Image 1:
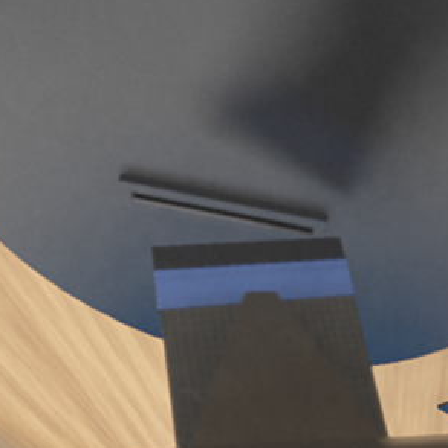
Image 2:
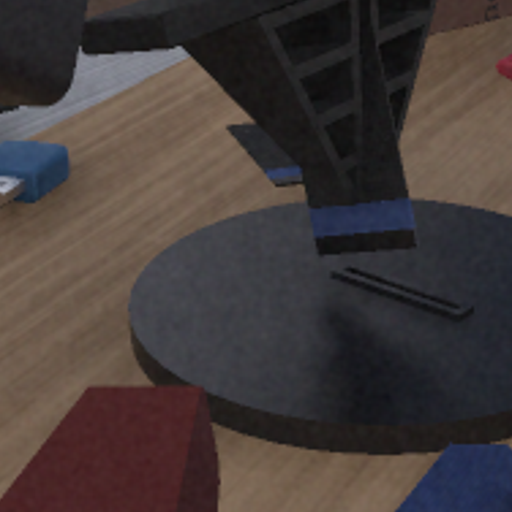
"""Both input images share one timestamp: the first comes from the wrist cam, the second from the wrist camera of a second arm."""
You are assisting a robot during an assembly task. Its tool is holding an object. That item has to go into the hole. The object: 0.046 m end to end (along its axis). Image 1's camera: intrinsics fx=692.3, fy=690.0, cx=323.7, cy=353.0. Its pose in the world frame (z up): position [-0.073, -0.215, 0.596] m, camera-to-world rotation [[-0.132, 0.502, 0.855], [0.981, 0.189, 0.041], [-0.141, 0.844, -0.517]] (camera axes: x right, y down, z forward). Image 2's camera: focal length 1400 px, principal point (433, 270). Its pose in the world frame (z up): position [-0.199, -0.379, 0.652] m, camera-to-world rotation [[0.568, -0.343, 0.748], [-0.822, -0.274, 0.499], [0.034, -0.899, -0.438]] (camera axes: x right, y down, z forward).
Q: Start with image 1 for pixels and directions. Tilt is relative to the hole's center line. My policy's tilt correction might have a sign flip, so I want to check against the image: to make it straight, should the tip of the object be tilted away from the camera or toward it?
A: The tip should be tilted away from the camera.
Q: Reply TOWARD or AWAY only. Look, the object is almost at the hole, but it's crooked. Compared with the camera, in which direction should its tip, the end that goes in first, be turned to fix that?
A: AWAY
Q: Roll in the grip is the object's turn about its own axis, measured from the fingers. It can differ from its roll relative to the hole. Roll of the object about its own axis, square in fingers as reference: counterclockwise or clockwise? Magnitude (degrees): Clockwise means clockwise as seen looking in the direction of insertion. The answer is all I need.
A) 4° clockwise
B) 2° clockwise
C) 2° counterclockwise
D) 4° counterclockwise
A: A
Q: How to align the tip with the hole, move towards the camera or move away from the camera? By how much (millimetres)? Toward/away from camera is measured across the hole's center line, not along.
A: 4.9 mm away
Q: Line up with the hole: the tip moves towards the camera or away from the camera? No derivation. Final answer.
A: away
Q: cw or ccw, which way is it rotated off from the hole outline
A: cw
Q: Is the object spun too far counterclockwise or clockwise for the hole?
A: Clockwise
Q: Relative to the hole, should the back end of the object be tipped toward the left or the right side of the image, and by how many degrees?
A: Toward the left side, 21 degrees
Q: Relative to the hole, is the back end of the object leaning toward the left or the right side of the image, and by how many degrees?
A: Toward the right side, 21 degrees
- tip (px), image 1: (248, 243)
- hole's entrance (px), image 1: (222, 214)
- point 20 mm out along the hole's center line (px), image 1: (192, 317)
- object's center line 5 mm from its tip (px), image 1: (254, 272)
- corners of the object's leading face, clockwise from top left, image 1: (153, 246), (338, 236), (337, 240), (153, 250)
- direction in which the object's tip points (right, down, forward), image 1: [-0.20, -0.91, 0.37]
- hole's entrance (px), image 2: (400, 287)
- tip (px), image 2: (367, 251)
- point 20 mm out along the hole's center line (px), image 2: (403, 198)
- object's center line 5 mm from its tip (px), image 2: (362, 227)
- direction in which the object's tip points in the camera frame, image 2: [0.19, 0.97, 0.15]
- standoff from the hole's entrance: 8.0 mm
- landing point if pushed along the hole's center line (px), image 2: (367, 286)
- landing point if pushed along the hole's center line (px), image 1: (259, 203)
